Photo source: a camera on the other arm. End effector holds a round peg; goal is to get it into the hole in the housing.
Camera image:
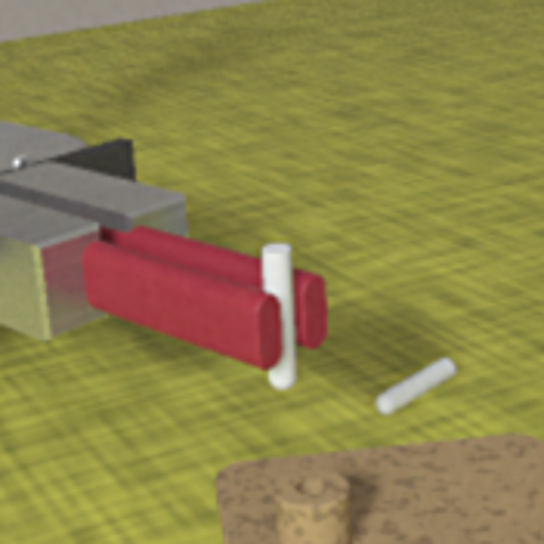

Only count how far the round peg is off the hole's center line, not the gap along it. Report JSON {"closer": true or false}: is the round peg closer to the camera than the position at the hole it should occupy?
{"closer": false}

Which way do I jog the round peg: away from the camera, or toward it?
toward

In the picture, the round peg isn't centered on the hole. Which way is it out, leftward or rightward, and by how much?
Leftward, 4.3 mm

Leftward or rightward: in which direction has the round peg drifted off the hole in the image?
Leftward
